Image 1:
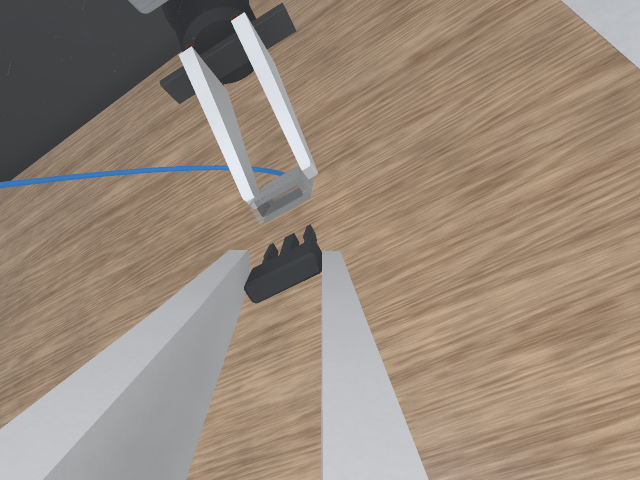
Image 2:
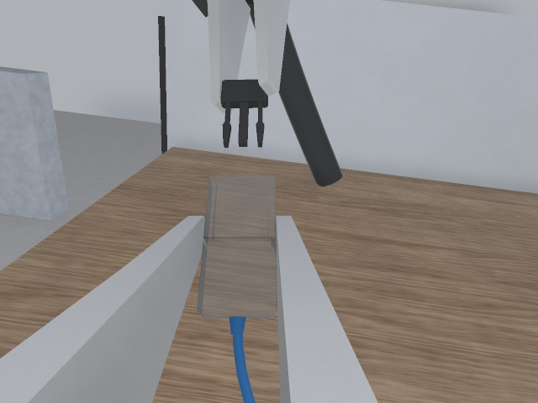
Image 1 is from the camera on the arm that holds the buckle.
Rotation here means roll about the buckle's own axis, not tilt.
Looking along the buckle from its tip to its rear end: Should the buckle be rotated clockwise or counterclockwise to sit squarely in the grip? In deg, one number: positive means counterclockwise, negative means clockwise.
28

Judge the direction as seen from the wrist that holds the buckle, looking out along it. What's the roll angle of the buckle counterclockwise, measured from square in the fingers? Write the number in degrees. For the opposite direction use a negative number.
28

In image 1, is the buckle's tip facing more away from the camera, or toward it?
away

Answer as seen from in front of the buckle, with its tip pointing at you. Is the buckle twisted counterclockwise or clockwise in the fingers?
clockwise

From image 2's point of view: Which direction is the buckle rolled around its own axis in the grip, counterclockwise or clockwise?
clockwise
